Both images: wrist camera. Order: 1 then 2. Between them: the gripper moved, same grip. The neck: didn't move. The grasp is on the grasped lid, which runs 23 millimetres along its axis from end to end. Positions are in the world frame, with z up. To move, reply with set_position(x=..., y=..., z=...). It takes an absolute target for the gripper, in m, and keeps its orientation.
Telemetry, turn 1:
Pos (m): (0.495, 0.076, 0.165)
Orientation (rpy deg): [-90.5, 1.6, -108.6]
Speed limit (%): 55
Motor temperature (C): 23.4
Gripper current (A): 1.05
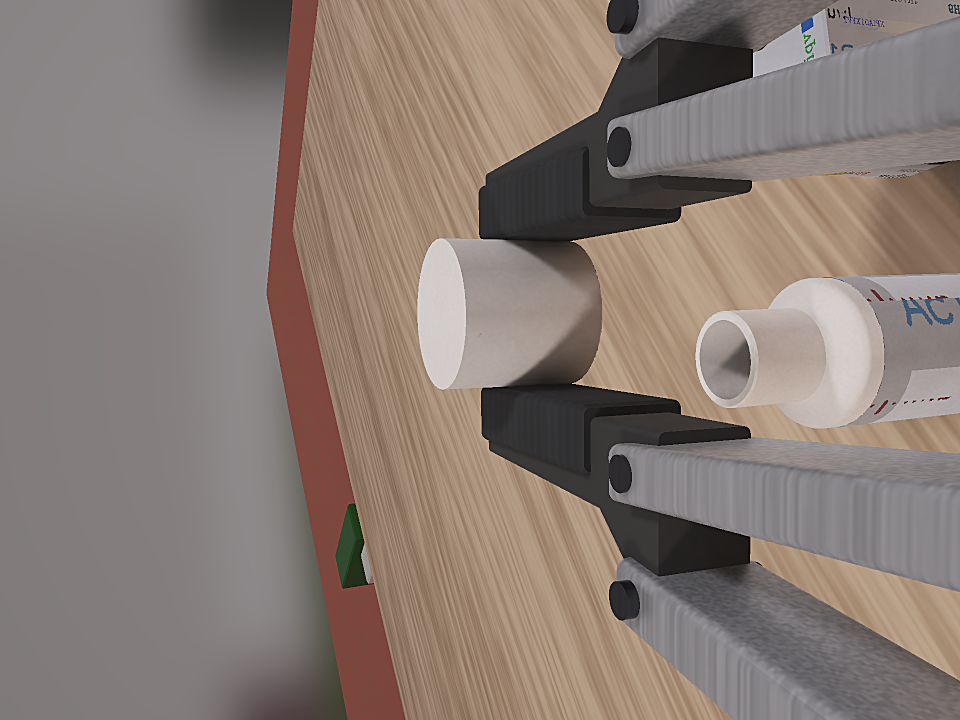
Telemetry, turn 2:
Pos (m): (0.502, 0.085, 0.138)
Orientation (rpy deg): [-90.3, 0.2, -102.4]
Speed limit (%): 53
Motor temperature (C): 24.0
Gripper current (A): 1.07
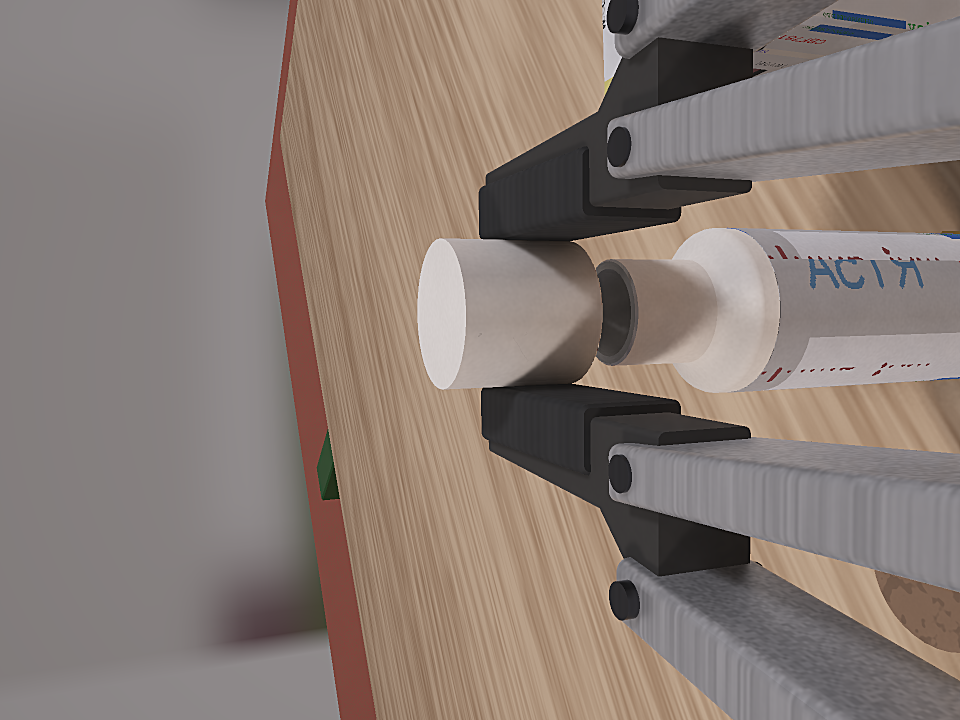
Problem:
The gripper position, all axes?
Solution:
(0.502, 0.085, 0.138)
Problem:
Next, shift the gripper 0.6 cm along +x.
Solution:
set_position(x=0.508, y=0.085, z=0.138)
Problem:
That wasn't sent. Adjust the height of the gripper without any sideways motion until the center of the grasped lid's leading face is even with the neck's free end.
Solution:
set_position(x=0.502, y=0.085, z=0.130)
